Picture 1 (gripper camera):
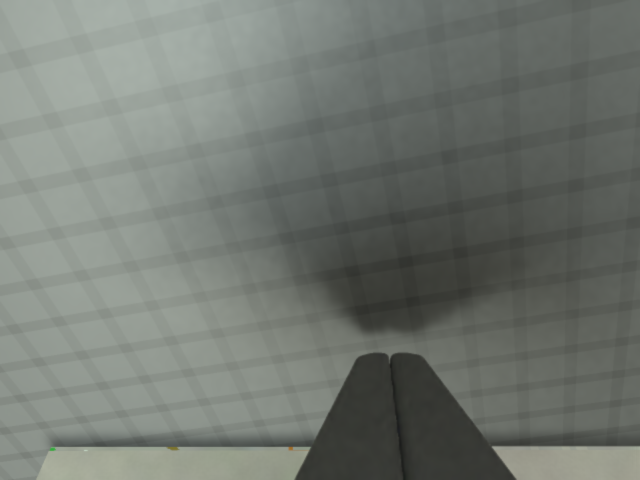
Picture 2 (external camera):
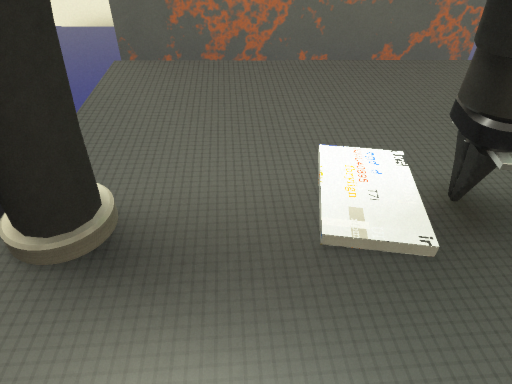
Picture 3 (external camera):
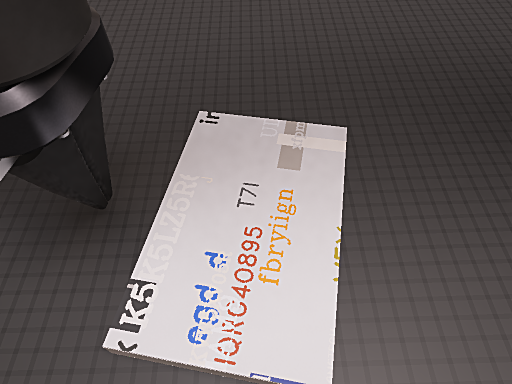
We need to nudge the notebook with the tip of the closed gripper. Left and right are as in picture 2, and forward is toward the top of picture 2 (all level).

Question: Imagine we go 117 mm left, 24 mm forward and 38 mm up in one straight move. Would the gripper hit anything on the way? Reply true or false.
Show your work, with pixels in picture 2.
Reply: Path of the gripper's tip: (452, 198) to (337, 150)
Height above the table: 7 mm to 45 mm
Nothing is in the way.
Answer: false
